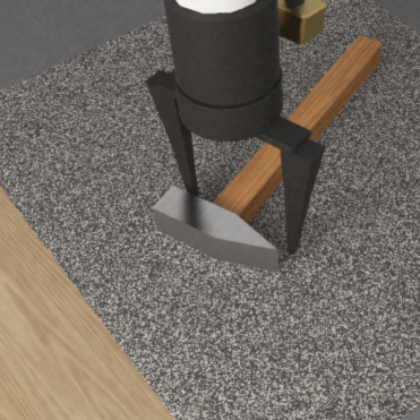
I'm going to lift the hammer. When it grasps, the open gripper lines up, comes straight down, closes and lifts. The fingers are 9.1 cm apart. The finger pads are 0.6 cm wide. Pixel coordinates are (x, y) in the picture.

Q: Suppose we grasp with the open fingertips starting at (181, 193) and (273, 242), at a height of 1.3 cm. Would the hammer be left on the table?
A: No
